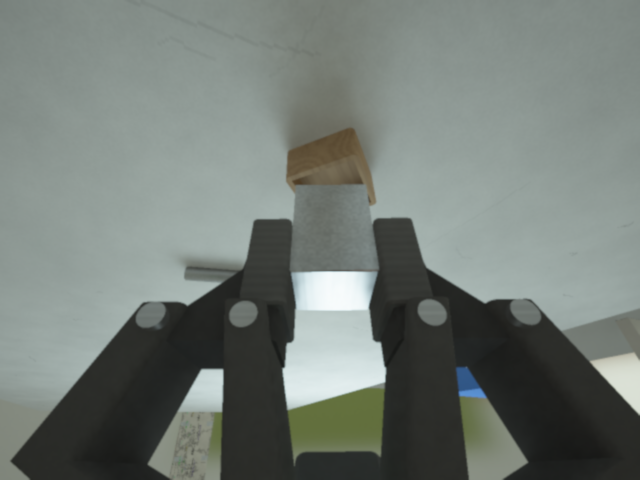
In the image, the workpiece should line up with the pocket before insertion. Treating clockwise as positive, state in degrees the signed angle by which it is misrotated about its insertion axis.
+22°
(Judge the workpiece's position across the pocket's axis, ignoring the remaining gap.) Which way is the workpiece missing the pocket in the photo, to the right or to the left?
It's missing it to the left.
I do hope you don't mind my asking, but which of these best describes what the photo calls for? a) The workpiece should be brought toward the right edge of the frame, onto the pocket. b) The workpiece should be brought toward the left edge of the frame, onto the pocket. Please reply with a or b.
a
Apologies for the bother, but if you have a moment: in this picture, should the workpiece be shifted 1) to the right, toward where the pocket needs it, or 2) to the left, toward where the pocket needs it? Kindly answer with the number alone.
1
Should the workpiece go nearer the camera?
No
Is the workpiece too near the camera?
Yes
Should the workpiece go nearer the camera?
No
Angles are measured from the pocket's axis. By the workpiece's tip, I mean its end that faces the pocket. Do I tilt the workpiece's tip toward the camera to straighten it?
Yes.
